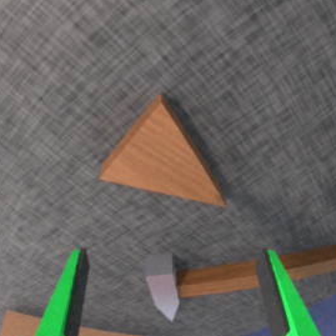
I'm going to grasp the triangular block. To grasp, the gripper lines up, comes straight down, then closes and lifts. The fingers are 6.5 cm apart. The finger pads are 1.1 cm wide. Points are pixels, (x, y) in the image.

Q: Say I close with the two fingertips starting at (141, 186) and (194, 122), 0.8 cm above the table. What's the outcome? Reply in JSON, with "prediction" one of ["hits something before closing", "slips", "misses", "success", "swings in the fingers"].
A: {"prediction": "success"}
